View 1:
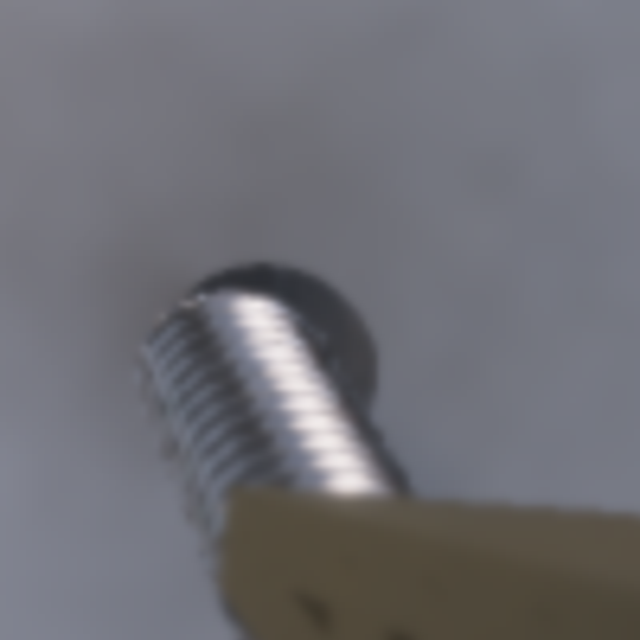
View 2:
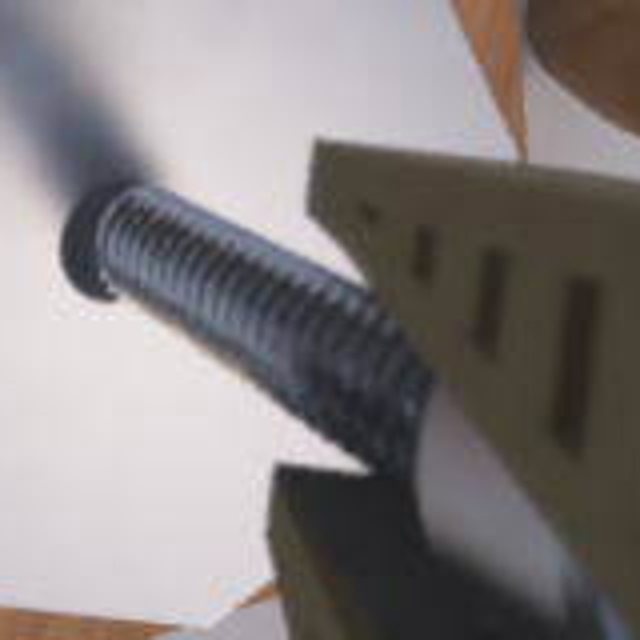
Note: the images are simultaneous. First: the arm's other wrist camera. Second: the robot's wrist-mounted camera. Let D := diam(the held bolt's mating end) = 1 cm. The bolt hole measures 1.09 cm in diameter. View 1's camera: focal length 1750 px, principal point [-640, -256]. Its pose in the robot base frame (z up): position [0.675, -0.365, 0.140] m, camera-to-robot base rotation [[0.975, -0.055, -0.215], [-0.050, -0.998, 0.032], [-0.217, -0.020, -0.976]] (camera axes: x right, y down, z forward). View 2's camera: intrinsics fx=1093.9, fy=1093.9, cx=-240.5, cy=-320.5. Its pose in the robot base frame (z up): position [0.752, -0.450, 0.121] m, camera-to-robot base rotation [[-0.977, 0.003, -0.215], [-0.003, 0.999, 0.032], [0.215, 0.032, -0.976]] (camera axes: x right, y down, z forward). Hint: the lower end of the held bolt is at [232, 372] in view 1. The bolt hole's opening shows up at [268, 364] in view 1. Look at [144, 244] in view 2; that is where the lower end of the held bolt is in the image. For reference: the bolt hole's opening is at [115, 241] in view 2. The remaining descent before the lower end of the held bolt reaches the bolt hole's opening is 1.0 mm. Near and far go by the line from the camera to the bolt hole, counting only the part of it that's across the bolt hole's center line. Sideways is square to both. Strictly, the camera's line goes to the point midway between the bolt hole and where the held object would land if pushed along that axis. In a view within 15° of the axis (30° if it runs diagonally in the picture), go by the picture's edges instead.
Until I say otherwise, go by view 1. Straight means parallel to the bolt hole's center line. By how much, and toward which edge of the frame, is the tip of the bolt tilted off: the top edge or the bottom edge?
11° toward the top edge

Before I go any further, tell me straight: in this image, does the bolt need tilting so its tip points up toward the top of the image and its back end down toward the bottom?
No

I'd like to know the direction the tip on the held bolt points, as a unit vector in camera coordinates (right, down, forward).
[0.22, -0.18, 0.96]

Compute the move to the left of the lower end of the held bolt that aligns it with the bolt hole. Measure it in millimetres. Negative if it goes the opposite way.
-2.1

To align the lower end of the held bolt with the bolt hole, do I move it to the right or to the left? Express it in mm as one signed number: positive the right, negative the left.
2.1

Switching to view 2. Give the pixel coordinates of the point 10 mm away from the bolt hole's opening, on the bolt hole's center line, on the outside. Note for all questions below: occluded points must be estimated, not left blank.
[184, 310]

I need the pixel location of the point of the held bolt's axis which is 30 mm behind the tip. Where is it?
[427, 408]

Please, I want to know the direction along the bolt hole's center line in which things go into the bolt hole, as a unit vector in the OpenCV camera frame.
[-0.22, -0.03, 0.98]

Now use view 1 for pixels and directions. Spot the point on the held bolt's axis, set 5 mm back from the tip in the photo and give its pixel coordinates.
[257, 423]

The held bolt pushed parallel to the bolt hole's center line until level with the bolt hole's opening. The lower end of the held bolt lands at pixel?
[226, 366]

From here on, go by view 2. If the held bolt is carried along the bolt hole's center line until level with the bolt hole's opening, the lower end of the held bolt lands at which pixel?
[137, 237]

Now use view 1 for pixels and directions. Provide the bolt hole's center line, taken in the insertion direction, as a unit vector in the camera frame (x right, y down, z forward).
[0.22, 0.02, 0.98]

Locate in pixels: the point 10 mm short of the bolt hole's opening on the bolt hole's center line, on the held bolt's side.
[328, 431]
